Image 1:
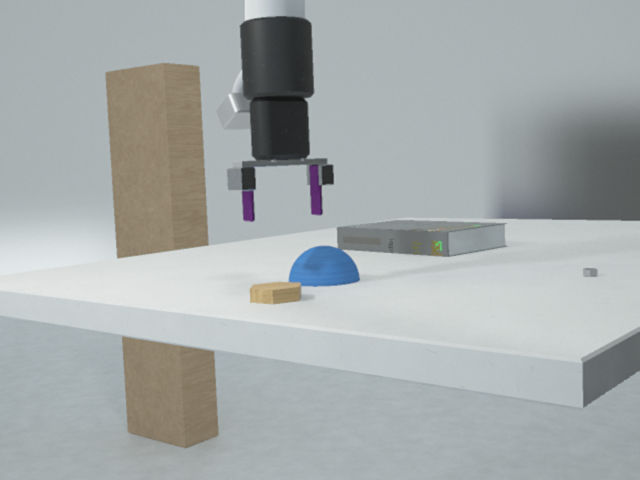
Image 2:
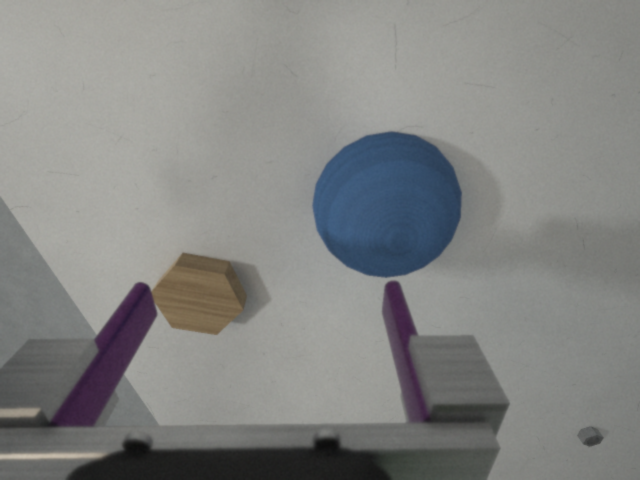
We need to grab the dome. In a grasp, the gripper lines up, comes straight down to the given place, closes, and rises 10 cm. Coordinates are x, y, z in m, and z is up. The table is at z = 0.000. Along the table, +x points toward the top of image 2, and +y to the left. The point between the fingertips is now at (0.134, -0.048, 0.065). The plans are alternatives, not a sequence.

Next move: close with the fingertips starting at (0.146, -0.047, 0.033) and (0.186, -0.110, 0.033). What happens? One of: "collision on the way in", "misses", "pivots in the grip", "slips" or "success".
misses

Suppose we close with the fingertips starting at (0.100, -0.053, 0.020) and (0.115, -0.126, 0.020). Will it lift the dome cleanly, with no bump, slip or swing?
No

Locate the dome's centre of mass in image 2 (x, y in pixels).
(389, 216)
